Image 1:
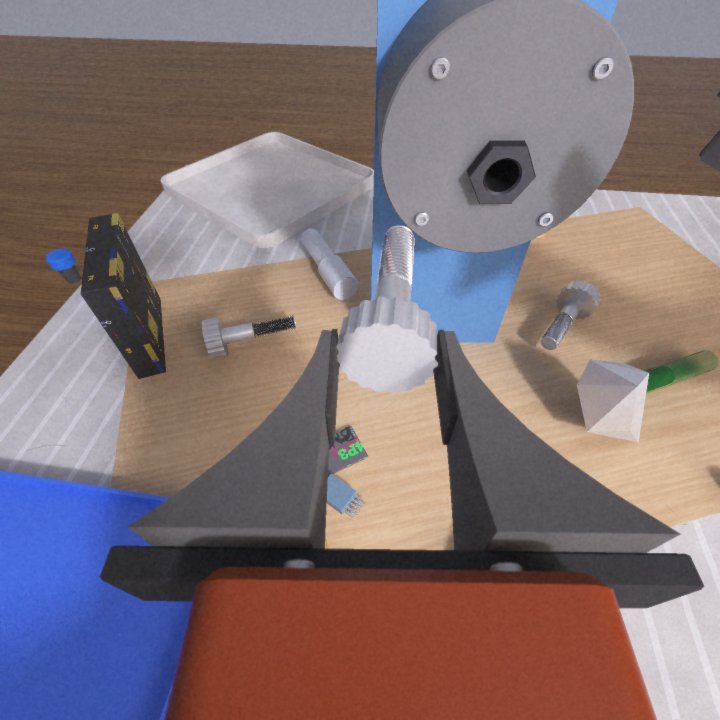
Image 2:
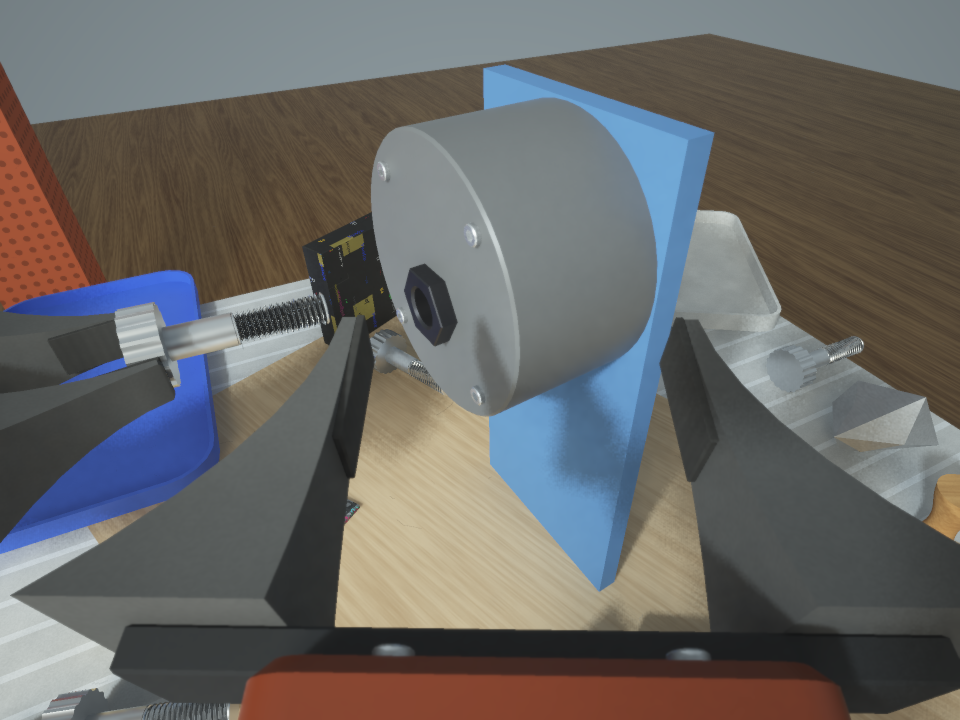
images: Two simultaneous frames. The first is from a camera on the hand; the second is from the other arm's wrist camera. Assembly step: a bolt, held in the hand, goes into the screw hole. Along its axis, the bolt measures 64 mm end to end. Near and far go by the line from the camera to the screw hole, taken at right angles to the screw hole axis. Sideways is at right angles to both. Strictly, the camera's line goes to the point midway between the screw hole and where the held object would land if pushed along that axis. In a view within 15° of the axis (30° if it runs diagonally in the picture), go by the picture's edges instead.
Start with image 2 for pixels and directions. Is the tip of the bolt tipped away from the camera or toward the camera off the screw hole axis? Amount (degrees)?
4° toward

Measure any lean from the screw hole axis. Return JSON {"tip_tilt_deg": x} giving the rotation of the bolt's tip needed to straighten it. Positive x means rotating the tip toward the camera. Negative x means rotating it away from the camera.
{"tip_tilt_deg": -4}

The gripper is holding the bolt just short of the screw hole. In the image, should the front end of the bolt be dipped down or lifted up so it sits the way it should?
up

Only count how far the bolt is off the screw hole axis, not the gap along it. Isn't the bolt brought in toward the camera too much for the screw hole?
No

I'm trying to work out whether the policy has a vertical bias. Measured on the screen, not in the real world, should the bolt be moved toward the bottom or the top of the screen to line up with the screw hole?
Bottom

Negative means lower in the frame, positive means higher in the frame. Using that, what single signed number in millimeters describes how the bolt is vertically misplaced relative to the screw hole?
+10.4 mm

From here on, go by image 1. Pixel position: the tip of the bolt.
(399, 238)

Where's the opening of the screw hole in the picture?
(502, 177)

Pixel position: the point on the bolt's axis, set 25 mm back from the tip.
(394, 278)

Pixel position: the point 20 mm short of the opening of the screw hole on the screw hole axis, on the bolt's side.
(514, 204)

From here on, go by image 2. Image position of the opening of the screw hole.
(421, 308)

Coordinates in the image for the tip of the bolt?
(325, 307)

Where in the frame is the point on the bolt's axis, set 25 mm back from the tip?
(254, 324)

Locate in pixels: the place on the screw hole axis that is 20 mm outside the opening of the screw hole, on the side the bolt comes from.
(362, 328)

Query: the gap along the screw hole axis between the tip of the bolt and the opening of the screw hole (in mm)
19.7

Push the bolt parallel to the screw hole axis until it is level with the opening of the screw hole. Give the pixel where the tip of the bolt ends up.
(375, 291)

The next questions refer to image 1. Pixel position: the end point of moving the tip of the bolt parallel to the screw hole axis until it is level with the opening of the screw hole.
(396, 211)

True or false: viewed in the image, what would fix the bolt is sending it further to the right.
True

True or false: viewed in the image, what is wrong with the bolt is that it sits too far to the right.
False
